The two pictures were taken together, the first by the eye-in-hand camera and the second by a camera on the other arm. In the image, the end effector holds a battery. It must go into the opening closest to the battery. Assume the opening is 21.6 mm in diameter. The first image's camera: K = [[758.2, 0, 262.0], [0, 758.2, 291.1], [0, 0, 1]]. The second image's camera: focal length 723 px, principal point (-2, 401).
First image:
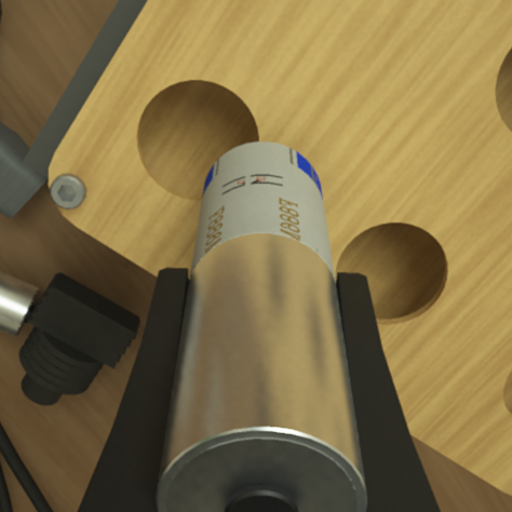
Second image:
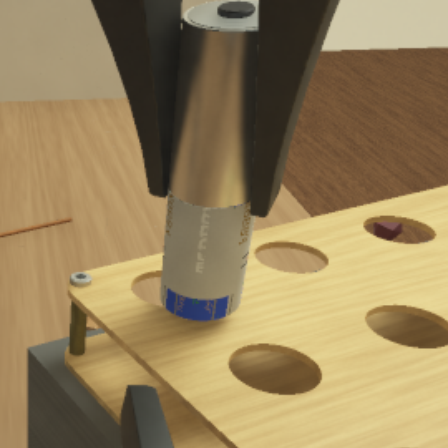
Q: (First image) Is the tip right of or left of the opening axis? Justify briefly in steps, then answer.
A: Tip at (262, 197), opening at (198, 142)
Gap along the axis ≈ 4.0 mm
Pushed straight in, it lands at (262, 189)
Its miss has a component of 69.0 px right
Scale that way ≈ 5.61 px/mm
Offset = 69.0 / 5.61 = 12.3 mm
So: right

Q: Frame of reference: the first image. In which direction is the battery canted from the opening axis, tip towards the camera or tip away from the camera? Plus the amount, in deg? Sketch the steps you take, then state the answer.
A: If it were straight, the battery would be seen about 19° from end-on
It's seen about 26° from end-on
Its back end leans 26 - 19 = 7° away from the camera, so its tip points towards the camera
So: 7° towards

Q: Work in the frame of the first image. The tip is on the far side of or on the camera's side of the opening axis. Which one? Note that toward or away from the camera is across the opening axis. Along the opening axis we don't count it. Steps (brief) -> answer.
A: The first image: tip at (262, 197), opening at (198, 142)
The second image: tip at (199, 298), opening at (168, 288)
Let g be the gap along the axis, d the offset away from the first image's camera, and s the offset to the right in the first image
s ≈ 12.3 mm
In the first image it looks 6.0 mm out along the axis: 0.27 g + 0.95 d - 0.16 s = 6.0
In the second image it looks -1.9 mm out along the axis: 0.88 g - 0.43 d - 0.19 s = -1.9
Solving: g = 4.0 mm, d = 7.2 mm
So: far side

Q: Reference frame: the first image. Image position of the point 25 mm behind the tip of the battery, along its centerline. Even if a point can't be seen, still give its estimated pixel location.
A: (262, 271)

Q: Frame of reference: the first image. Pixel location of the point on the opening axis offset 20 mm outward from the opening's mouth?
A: (188, 177)

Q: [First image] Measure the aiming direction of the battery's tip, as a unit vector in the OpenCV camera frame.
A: [0.00, -0.55, 0.84]

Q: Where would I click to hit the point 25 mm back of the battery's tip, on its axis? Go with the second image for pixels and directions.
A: (210, 214)

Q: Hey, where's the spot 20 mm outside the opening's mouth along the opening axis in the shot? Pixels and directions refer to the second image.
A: (177, 222)

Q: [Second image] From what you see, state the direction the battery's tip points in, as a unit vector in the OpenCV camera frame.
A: [0.09, 0.73, 0.68]

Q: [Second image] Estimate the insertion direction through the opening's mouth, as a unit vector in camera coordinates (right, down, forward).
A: [0.02, 0.79, 0.61]

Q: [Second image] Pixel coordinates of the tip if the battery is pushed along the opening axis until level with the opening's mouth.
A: (197, 311)

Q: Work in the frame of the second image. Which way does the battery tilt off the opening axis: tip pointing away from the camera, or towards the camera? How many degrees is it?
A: 6° away

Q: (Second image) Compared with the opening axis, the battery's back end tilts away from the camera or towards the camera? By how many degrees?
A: 6° towards
